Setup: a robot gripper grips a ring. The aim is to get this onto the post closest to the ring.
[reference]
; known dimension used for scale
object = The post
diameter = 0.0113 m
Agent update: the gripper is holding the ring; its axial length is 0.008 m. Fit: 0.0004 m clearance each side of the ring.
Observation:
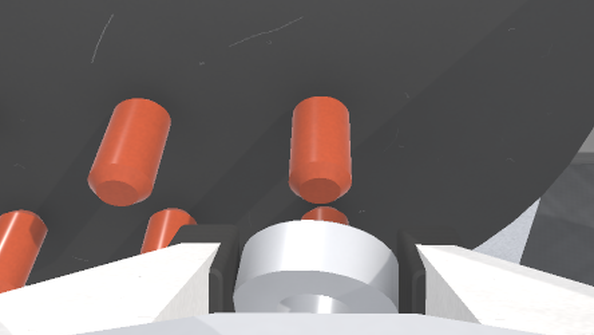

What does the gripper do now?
Swing the ring's rear end 5° right, pivoting on its leading end. Shift the ring 5.0 mm toward the camera. Then push it straight on.
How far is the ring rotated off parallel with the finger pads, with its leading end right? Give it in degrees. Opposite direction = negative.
5
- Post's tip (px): (320, 191)
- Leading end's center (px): (320, 264)
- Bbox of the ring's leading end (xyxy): [243, 218, 398, 302]
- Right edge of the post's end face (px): (340, 191)
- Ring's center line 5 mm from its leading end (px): (317, 293)
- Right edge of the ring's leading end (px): (398, 271)
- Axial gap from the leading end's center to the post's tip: 11.0 mm
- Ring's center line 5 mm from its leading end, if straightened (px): (320, 292)
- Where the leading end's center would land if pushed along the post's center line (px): (320, 208)
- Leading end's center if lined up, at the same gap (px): (319, 247)
